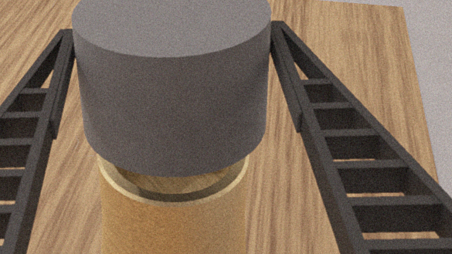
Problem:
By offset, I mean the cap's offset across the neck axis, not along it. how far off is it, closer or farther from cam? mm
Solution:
closer, 3.9 mm
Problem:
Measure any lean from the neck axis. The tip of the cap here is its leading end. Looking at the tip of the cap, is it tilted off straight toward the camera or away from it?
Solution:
Toward
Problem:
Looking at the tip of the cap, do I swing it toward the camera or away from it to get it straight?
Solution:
Away
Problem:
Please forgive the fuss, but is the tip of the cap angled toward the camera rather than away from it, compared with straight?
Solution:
Yes
